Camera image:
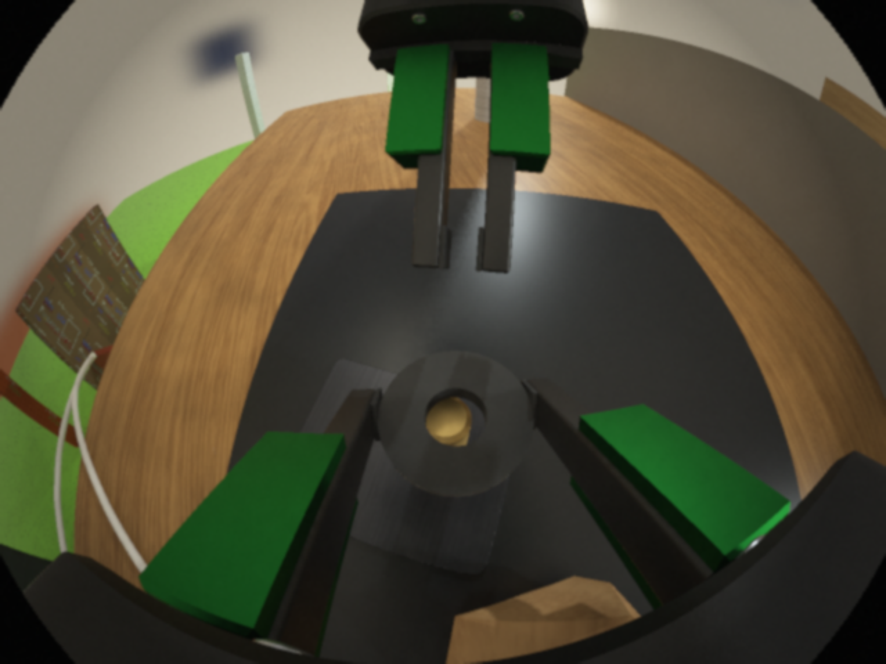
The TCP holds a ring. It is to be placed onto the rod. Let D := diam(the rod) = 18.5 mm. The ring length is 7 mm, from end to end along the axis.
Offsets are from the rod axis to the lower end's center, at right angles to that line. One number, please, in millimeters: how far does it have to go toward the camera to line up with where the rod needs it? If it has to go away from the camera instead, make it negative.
-4 mm
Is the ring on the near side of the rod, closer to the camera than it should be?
Yes
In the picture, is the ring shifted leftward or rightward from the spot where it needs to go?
It's shifted rightward.
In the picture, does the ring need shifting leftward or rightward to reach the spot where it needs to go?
It needs shifting leftward.
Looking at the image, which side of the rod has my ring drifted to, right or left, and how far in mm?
Right, 4 mm
